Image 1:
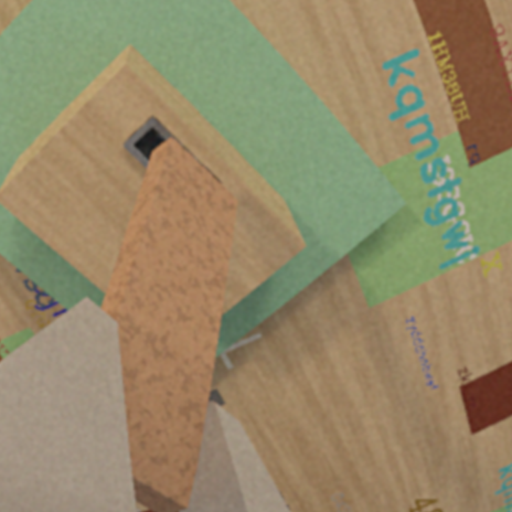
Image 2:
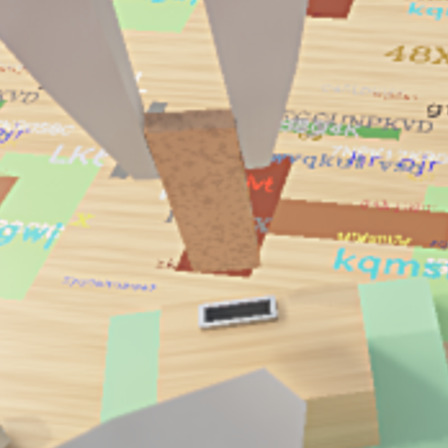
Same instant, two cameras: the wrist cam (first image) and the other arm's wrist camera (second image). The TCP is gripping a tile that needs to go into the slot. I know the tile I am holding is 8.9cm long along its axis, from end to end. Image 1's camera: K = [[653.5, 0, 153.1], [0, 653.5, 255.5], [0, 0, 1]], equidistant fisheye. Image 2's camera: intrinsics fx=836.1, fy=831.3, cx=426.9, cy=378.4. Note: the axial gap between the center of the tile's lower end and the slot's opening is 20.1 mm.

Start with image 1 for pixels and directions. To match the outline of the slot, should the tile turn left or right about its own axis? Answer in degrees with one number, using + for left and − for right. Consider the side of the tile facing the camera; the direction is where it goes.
0

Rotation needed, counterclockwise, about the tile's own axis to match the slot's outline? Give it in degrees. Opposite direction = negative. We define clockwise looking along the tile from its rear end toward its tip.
0

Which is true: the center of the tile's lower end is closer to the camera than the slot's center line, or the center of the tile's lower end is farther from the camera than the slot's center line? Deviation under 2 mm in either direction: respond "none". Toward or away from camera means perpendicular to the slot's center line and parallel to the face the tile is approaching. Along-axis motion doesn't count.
closer

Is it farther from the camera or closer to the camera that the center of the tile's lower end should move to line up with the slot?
farther

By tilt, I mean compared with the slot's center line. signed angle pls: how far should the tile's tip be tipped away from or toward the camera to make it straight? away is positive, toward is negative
+14°

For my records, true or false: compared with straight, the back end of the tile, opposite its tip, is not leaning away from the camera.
False

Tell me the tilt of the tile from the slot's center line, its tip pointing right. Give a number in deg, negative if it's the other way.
13

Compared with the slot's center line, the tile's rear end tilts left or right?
left
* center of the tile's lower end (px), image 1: [196, 175]
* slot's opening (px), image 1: [174, 167]
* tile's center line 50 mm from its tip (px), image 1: [163, 316]
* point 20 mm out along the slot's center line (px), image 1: [176, 192]
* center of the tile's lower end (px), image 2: [227, 262]
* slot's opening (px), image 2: [237, 310]
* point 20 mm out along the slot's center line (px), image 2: [227, 275]
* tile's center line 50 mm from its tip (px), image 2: [208, 193]
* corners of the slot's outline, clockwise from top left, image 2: [204, 307], [270, 299], [270, 313], [204, 322]
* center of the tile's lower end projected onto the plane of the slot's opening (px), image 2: [237, 298]
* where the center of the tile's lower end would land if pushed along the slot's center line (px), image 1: [192, 151]
